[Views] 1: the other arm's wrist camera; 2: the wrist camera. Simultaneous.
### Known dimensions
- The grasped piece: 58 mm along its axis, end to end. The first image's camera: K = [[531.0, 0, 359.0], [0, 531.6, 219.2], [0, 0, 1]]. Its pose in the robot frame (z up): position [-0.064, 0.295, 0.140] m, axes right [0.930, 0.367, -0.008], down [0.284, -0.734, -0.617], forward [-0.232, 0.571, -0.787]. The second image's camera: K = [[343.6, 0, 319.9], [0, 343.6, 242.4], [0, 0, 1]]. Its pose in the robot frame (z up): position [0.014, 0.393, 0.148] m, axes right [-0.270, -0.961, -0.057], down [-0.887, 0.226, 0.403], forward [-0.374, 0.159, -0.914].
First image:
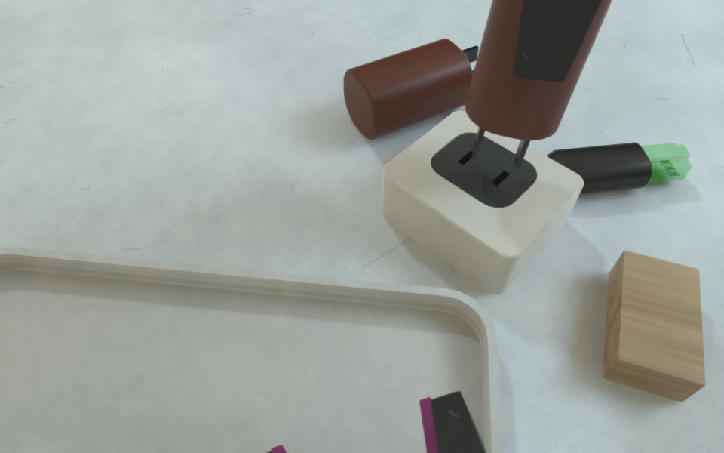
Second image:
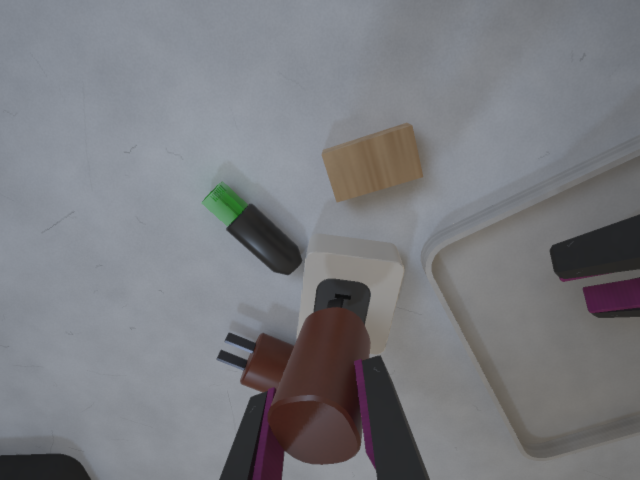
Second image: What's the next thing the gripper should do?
Tilt the grasped piece's back end 8 degrees to the right, pivoting on its tip. Twist it 30 degrees clockwise, as seen from its back end. Shift the grasped piece 3 mm away from the viewer. Then guide it straight in.
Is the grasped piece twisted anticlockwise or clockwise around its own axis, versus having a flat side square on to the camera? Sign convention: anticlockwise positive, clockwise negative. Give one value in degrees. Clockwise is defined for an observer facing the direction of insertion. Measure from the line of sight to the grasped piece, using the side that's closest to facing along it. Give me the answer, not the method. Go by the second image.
+33
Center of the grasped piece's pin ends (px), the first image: (496, 157)
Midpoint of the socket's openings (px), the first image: (483, 167)
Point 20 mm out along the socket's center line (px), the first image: (496, 118)
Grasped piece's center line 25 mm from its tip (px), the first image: (521, 83)
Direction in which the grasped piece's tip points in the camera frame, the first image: [-0.08, 0.69, 0.72]
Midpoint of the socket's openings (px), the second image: (340, 308)
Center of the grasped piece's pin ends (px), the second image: (342, 312)
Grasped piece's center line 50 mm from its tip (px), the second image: (318, 410)
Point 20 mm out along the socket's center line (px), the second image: (340, 338)
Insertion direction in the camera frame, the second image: [0.06, -0.40, 0.91]
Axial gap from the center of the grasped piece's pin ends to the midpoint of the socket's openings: 7 mm
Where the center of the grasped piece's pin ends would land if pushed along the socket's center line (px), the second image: (342, 303)
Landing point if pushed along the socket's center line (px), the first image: (491, 173)
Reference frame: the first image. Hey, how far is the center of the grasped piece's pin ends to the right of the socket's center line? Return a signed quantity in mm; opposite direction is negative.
+3
